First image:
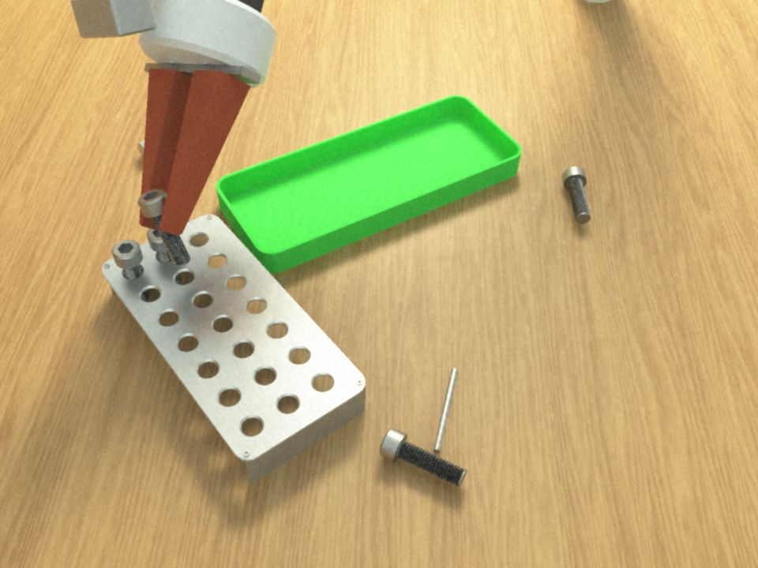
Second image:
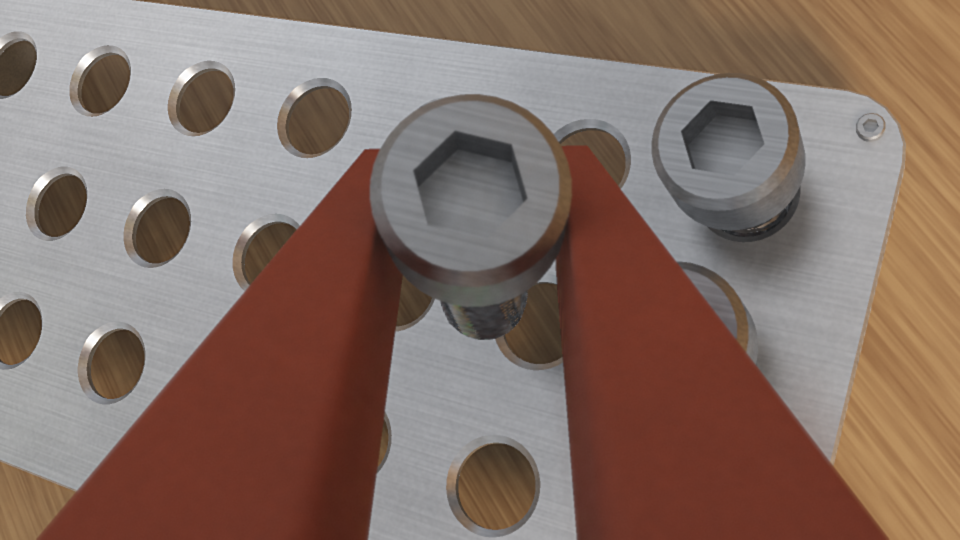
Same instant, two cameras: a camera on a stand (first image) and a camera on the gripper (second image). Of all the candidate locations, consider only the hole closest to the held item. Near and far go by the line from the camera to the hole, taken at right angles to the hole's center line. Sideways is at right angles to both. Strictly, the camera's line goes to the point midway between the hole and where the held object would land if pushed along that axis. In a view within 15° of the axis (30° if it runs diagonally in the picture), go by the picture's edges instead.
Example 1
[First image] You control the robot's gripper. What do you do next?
Tilt the held item's rear end 10° to the right and 17° nearer to the camera, pivoting on its tip. Move the held item 1 mm to the left and 2 mm further from the camera. Then slide it straight in.
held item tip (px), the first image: [182, 261]
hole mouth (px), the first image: [184, 276]
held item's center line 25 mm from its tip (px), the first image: [167, 231]
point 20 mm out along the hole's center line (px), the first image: [179, 256]
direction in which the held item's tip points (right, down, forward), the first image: [0.25, 0.78, 0.58]
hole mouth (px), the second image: [539, 321]
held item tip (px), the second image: [484, 299]
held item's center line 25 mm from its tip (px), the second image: [479, 256]
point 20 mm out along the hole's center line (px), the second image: [492, 293]
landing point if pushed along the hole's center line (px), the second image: [523, 322]
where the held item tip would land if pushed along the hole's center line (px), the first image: [186, 278]

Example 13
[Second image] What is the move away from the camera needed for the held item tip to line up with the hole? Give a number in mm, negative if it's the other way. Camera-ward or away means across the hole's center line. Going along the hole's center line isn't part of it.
-2
